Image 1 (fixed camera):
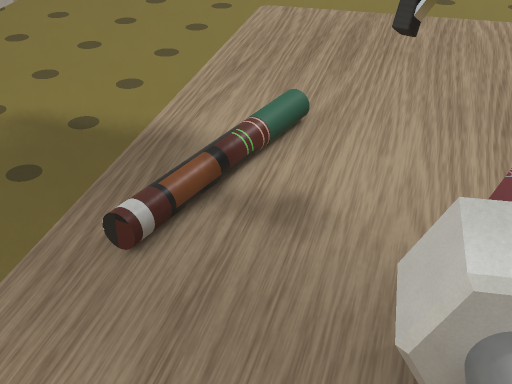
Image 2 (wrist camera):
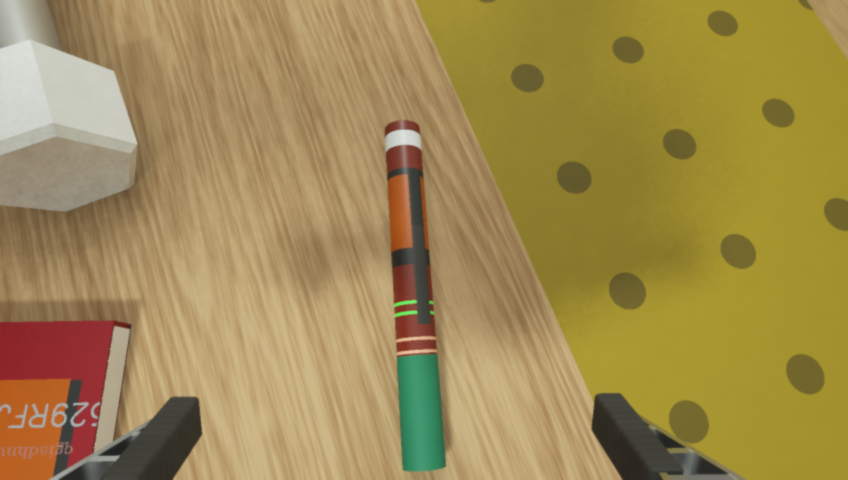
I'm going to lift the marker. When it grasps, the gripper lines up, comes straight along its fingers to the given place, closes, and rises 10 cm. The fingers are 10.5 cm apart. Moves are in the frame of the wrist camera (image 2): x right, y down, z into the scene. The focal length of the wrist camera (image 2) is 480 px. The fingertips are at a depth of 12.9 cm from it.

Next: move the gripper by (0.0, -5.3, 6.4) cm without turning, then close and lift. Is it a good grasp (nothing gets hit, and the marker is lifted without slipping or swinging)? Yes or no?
No

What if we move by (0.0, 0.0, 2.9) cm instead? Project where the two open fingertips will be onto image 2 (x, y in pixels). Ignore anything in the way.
(243, 383) and (562, 381)

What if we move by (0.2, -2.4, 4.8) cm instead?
(268, 302) and (553, 302)

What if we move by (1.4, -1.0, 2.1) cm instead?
(278, 358) and (612, 357)

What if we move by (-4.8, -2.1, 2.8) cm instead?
(93, 318) and (419, 317)

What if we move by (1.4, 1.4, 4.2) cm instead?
(295, 410) and (589, 407)

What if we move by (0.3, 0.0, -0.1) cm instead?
(209, 417) and (604, 413)

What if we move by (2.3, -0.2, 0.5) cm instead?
(294, 401) and (668, 398)
